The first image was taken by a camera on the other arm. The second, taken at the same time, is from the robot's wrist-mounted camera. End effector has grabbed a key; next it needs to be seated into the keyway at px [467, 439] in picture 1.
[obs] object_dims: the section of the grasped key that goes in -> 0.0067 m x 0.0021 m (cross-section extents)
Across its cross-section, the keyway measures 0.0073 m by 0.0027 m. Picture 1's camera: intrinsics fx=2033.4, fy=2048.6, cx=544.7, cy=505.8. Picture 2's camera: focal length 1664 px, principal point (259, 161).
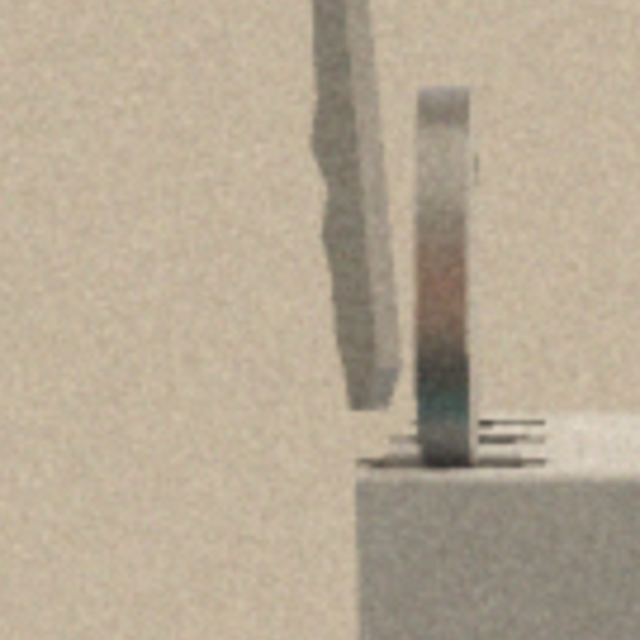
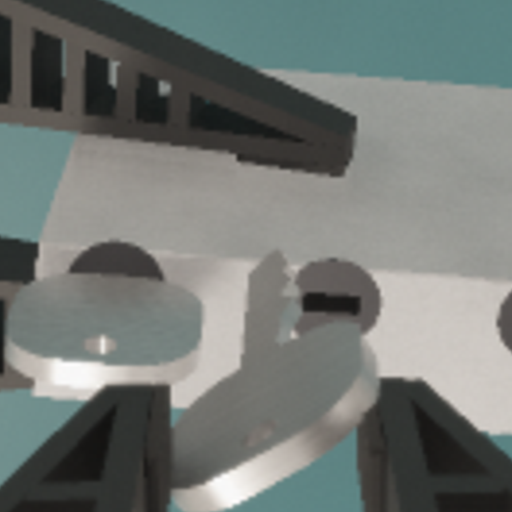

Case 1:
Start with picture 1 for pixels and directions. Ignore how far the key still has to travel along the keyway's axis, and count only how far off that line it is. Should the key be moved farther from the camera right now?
Yes

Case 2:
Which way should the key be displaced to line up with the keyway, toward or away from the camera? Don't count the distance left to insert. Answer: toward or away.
away

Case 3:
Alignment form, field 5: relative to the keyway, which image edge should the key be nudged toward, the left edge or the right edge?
Right edge

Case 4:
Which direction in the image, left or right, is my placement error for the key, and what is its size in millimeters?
Left, 7.4 mm

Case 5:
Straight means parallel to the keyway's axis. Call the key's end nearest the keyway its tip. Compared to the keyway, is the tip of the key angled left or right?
Right.

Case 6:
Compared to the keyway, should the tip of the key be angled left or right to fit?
Left.
